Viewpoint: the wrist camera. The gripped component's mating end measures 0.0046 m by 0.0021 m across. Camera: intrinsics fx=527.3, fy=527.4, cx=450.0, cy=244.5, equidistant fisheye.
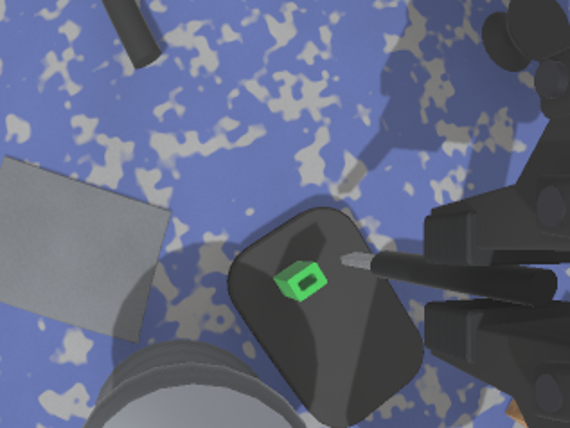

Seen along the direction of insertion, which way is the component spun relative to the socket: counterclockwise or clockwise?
It's spun clockwise.
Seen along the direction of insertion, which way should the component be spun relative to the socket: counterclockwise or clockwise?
It should be spun counterclockwise.
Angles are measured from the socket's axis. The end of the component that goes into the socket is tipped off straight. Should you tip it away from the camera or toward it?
away
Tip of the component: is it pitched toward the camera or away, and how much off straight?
Toward, 10°
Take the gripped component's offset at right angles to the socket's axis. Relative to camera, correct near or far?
Near
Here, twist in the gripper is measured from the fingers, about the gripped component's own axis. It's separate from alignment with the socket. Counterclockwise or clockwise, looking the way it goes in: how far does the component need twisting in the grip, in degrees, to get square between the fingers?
clockwise, 14 degrees
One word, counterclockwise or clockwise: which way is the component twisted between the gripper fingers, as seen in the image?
counterclockwise
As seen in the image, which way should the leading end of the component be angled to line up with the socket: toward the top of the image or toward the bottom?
bottom
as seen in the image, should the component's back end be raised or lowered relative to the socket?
it should be raised.
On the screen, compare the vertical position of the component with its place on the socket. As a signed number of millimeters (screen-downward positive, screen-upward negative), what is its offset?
-7.0 mm
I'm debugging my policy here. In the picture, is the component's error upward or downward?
Upward
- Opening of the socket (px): (307, 281)
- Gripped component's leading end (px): (348, 258)
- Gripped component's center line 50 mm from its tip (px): (496, 281)
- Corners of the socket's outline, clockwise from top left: (297, 283), (313, 272), (318, 280), (302, 291)
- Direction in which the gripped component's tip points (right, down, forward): [-0.66, -0.06, 0.75]
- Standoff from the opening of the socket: 0.0065 m
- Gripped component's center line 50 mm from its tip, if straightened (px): (458, 262)
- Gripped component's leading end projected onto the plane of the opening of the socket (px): (340, 257)
